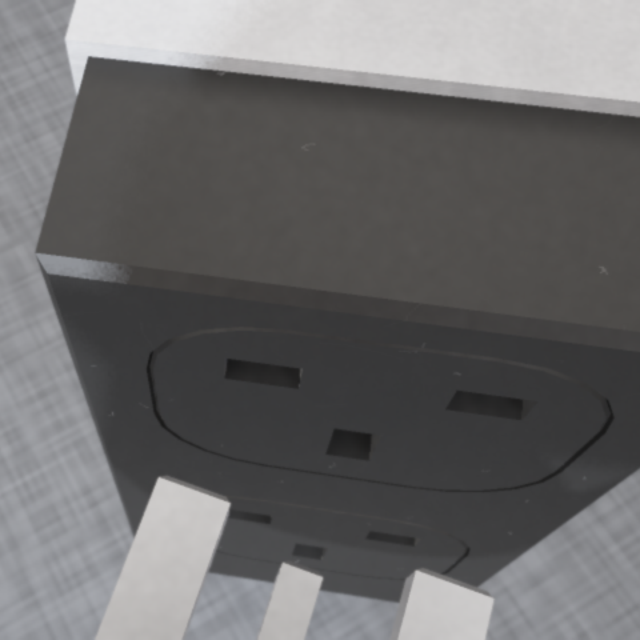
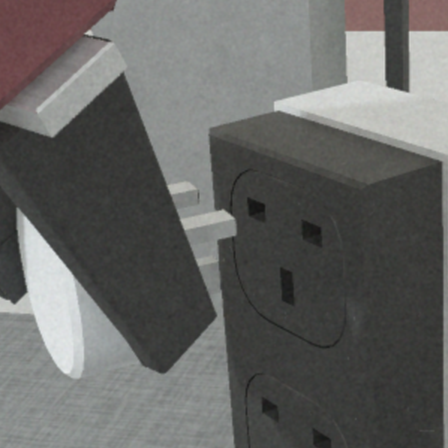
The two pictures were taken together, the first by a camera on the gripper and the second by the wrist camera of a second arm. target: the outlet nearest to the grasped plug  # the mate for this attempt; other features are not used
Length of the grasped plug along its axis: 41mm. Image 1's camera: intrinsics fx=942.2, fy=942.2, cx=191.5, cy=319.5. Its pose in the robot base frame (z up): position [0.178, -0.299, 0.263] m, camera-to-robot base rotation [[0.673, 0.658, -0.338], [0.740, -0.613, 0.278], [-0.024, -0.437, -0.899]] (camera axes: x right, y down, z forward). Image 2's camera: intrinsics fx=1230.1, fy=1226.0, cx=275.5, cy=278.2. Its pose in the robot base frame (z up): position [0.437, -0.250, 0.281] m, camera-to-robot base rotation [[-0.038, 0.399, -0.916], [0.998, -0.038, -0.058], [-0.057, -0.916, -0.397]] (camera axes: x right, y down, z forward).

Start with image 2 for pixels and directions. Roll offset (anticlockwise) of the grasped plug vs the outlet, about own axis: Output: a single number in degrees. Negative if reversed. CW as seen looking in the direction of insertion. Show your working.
Across its leading end, its midline runs from [212, 198] to [219, 288]
Matched to the outlet, that would run from [211, 198] to [219, 289]
So it's rolled about 1° clockwise
Answer: -1

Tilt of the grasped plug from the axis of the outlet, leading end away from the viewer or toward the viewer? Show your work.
Leading end at [215, 244]
30 mm back along its center line: [93, 272]
If it were straight, that would be at [103, 280]
The difference has a component of 9.7 px away from the viewer
At about 1.83 px/mm, that's 9.7 / 1.83 = 5.3 mm
Its rear end leans asin(5.3 / 30) = 10° that way, so its leading end points toward the viewer
Answer: Toward

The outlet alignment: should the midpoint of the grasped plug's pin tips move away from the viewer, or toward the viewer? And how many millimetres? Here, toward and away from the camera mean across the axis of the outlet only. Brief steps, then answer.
Image 2: leading end at [215, 244], outlet at [285, 258]
Image 1: leading end at [308, 557], outlet at [361, 422]
Let g be the gap along the axis, d the offset away from image 2's camera, and s the offset downward in image 2
s ≈ -8.3 mm
In image 2 it looks 14.4 mm out along the axis: 0.84 g + 0.54 d + 0.01 s = 14.4
In image 1 it looks -3.7 mm across the axis (right is positive): -0.94 d + 0.34 s = -3.7
Solving: g = 16.6 mm, d = 0.9 mm
Answer: Toward, 0.9 mm

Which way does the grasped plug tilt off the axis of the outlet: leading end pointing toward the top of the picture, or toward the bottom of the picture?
Down

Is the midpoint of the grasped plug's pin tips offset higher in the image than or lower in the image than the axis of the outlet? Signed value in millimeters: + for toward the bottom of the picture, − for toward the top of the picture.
-8.3
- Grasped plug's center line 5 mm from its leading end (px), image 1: [291, 610]
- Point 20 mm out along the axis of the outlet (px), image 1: [344, 615]
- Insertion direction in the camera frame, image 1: [0.16, -0.89, 0.43]
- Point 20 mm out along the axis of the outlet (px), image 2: [216, 281]
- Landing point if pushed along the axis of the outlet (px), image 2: [272, 226]
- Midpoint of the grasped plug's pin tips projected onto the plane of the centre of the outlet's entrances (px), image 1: [326, 392]

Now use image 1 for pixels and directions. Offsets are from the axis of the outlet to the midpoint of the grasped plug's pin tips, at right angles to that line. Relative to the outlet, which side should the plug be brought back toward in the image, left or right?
Right

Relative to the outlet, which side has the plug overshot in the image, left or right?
Left
